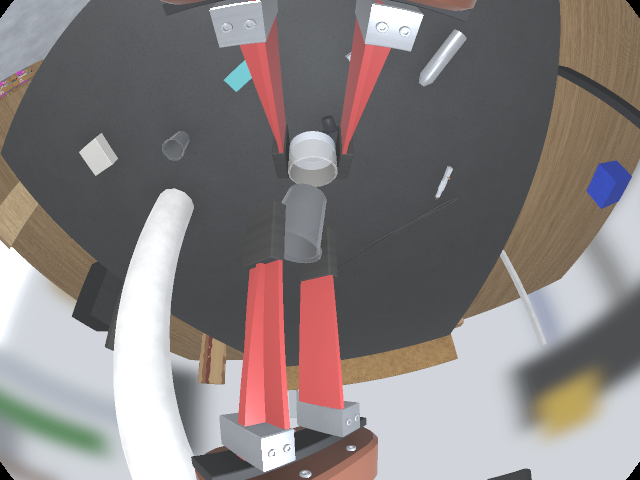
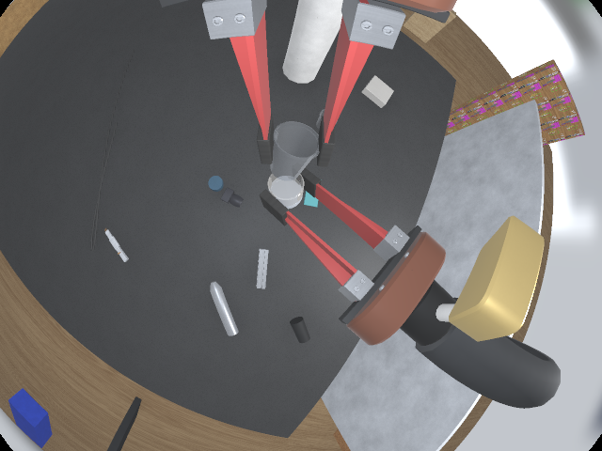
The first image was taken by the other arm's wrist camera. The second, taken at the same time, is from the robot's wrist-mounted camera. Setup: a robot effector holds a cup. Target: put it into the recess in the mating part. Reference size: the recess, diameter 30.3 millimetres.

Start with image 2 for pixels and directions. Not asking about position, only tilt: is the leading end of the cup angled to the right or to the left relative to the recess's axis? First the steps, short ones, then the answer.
Leading end at [285, 168]
30 mm back along its center line: [295, 145]
If it were straight, that would be at [284, 148]
The difference has a component of 10.8 px to the right
At about 1.38 px/mm, that's 10.8 / 1.38 = 7.8 mm
Its back end leans asin(7.8 / 30) = 15° that way, so its leading end points to the left
Answer: Left
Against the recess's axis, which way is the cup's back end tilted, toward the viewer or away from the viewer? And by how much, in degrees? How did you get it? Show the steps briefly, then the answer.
Leading end at [285, 168]
30 mm back along its center line: [295, 145]
If it were straight, that would be at [284, 148]
The difference has a component of 3.1 px away from the viewer
At about 1.11 px/mm, that's 3.1 / 1.11 = 2.8 mm
Its back end leans asin(2.8 / 30) = 5° that way, so its leading end points toward the viewer
Answer: 5 degrees away
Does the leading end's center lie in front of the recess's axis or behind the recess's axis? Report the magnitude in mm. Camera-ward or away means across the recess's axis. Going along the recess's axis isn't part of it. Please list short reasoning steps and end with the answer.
Image 2: leading end at [285, 168], recess at [285, 183]
Image 1: leading end at [306, 197], recess at [312, 173]
Let g be the gap along the axis, d the offset away from image 2's camera, and s the offset to the right in image 2
s ≈ -0.3 mm
In image 2 it looks 12.5 mm out along the axis: 0.44 g + 0.9 d = 12.5
In image 1 it looks 15.5 mm out along the axis: 0.78 g + 0.45 d - 0.44 s = 15.5
Solving: g = 16.3 mm, d = 5.9 mm
Answer: 5.9 mm behind
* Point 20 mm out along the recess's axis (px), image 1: [313, 198]
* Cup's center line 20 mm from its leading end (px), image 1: [298, 222]
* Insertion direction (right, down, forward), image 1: [-0.03, -0.92, 0.39]
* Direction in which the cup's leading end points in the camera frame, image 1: [0.22, -0.84, 0.49]
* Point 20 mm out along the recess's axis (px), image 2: [285, 172]
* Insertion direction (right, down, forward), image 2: [-0.05, 0.26, 0.96]
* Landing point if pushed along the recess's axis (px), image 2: [285, 177]
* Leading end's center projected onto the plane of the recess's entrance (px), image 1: [306, 177]
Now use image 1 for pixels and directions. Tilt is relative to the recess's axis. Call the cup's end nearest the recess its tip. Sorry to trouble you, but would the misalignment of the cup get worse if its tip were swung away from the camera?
Yes
